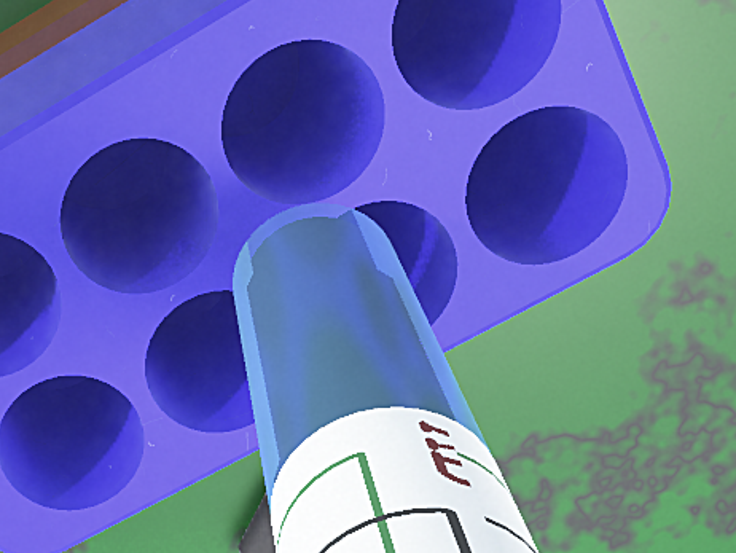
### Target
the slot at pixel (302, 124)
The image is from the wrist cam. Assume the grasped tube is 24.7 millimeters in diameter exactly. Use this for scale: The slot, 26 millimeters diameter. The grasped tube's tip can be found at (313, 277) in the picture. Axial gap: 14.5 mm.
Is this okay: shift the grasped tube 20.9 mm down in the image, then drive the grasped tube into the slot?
Not yet. That move goes the wrong way. Tilt the grasped tube's back end 6 degrees right and 6 degrees up in the image, pivoting on its tip. Move the grasped tube 20.9 mm up in the image. Then guide it straight in.
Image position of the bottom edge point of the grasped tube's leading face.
(305, 342)
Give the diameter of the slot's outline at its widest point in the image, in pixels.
172
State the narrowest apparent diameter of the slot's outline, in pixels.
155
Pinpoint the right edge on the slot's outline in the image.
(384, 124)
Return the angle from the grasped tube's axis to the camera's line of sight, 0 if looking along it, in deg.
24
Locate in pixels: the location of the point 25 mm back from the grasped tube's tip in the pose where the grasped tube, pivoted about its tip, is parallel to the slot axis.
(356, 329)
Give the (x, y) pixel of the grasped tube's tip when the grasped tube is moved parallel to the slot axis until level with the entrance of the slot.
(292, 252)
